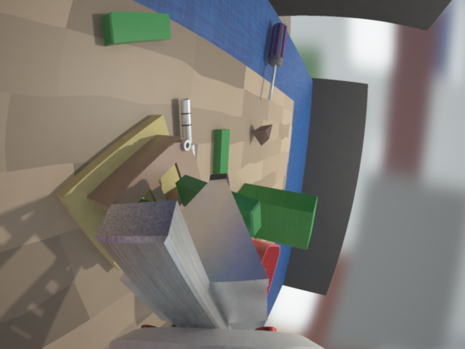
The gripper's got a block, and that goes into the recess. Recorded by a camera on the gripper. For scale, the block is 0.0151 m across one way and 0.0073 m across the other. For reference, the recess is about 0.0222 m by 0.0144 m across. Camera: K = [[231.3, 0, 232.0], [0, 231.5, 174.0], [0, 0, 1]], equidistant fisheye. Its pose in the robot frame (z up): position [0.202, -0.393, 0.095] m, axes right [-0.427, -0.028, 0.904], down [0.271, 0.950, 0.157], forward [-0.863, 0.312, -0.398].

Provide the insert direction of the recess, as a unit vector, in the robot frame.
[0.00, 0.00, -1.00]

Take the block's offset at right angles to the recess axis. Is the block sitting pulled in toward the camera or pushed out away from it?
Pushed out away from the camera, 4 mm.

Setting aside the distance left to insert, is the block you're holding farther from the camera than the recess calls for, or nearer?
Farther
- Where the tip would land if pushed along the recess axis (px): [179, 189]
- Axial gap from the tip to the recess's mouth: 2 mm

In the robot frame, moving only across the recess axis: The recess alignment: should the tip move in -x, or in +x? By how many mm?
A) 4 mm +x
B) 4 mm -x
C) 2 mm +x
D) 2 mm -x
A
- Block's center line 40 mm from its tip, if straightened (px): [259, 207]

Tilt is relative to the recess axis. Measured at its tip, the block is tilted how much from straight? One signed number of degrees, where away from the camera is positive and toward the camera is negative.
+6°

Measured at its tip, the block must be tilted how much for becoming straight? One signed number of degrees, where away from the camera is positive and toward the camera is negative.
-6°

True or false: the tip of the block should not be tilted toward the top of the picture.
True
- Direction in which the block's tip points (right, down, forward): [-0.82, -0.26, 0.50]
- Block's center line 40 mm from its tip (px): [253, 218]
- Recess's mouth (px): [174, 189]
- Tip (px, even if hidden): [183, 190]

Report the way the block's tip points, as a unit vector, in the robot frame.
[-0.15, -0.06, -0.99]
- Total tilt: 9°
